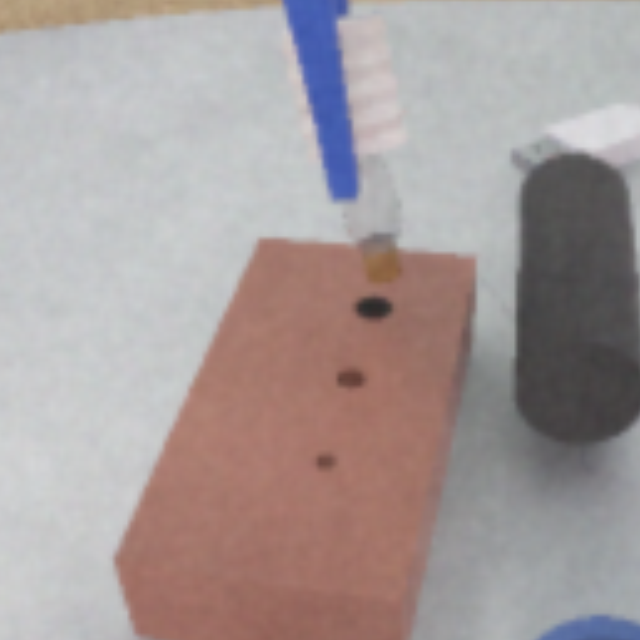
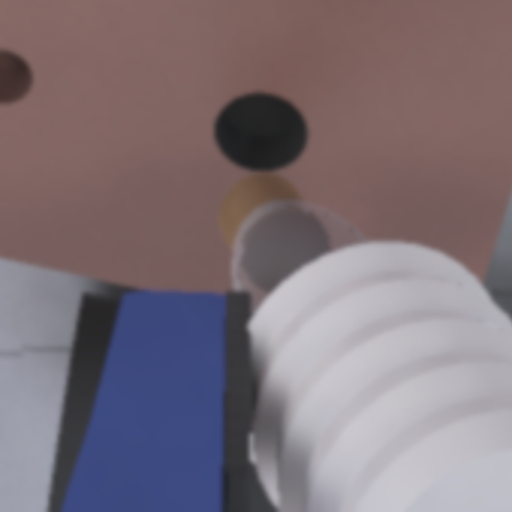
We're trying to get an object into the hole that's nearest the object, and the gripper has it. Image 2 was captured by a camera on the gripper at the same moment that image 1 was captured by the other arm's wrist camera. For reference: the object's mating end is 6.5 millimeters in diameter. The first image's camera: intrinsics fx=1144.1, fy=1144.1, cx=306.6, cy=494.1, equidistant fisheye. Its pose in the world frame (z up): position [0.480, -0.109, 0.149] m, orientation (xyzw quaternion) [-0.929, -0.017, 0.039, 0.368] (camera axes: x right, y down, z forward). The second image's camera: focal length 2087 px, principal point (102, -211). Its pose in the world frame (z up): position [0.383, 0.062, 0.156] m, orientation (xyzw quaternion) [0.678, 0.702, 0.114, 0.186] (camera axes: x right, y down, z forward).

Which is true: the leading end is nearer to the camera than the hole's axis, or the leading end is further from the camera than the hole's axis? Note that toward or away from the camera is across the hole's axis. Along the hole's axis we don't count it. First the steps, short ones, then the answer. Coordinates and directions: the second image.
The second image: leading end at (255, 206), hole at (260, 132)
The first image: leading end at (384, 279), hole at (373, 307)
Let g be the gap along the axis, d the offset away from the second image's camera, and s the offset to the right in the second image
s ≈ 0.0 mm
In the second image it looks 5.4 mm out along the axis: 0.56 g + 0.83 d = 5.4
In the first image it looks 5.1 mm out along the axis: 0.79 g - 0.03 d + 0.61 s = 5.1
Solving: g = 6.5 mm, d = 2.1 mm
So: further

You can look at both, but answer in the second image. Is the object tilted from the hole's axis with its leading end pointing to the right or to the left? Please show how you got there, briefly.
Leading end at (255, 206)
30 mm back along its center line: (396, 416)
If it were straight, that would be at (236, 494)
The difference has a component of 154.3 px to the right
At about 16.4 px/mm, that's 154.3 / 16.4 = 9.4 mm
Its rear end leans asin(9.4 / 30) = 18° that way, so its leading end points to the left
So: left

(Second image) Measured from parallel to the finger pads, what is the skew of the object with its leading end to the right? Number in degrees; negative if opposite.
-16

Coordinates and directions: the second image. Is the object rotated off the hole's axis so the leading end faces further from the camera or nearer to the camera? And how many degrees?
11° further

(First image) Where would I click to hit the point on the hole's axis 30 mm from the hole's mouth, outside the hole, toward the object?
(369, 168)

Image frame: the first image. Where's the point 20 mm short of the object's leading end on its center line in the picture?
(363, 174)

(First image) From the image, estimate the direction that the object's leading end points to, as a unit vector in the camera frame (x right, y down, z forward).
[0.21, 0.87, 0.45]

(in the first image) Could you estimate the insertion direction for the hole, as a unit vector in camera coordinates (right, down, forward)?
[0.06, 0.69, 0.73]

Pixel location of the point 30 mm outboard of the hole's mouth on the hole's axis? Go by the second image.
(243, 395)

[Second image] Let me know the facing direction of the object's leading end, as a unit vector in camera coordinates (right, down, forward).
[-0.22, -0.24, 0.95]

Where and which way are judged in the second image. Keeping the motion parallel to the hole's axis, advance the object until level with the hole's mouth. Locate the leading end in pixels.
(259, 156)

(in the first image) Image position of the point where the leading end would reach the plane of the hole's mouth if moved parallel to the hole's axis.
(385, 307)
